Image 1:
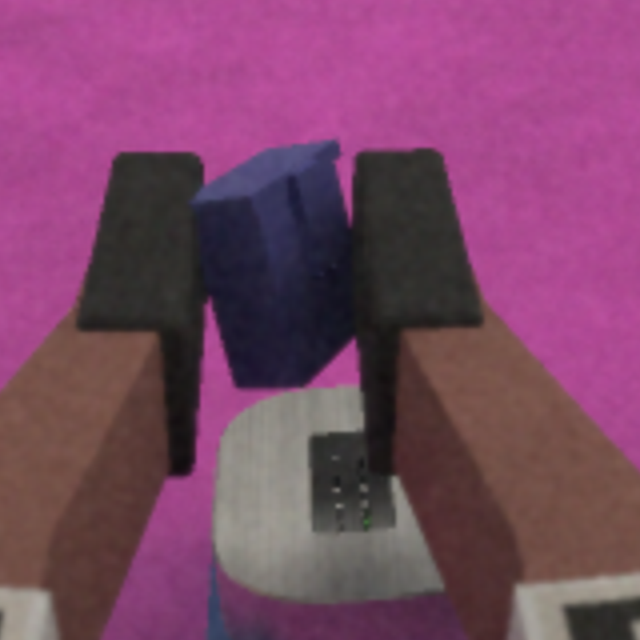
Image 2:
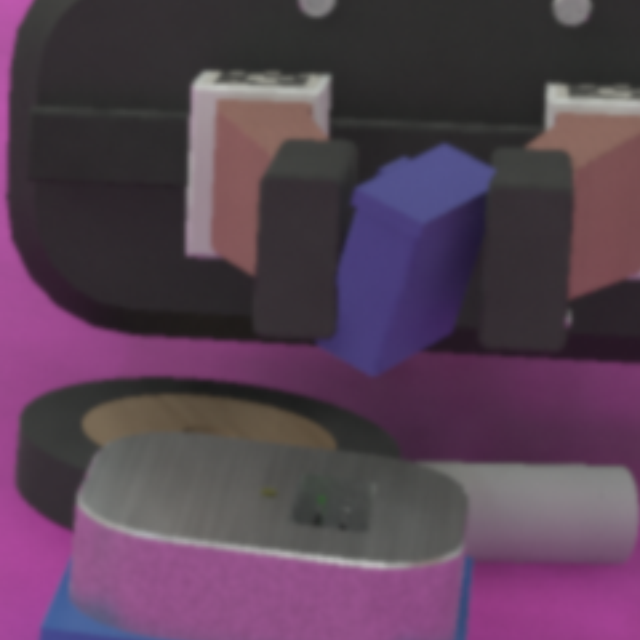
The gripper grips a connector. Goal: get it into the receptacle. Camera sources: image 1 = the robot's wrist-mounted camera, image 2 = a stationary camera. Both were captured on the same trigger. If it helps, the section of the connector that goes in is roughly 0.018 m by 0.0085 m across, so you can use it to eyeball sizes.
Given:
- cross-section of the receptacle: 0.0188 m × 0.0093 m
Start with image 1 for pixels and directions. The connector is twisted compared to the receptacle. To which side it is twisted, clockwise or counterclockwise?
Clockwise
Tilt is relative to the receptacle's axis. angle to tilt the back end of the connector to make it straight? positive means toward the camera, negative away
+13°
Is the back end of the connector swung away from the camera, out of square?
Yes
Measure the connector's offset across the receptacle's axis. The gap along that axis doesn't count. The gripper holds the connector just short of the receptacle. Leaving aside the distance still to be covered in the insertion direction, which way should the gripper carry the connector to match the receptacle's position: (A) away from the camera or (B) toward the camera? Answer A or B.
A
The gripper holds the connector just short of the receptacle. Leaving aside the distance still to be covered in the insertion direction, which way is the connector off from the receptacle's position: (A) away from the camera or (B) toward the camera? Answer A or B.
B
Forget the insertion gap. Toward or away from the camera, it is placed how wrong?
Too much toward the camera
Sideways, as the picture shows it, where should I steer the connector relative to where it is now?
Further right
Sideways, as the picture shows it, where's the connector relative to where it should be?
Too far left
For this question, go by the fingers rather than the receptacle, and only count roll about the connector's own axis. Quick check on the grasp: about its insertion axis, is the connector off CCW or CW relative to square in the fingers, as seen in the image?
CW
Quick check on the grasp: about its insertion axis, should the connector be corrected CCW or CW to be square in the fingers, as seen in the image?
CCW
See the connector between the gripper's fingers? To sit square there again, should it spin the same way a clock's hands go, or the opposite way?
It should spin the opposite way to a clock's hands, by 28°.
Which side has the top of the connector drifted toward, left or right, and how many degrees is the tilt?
Left, 10°
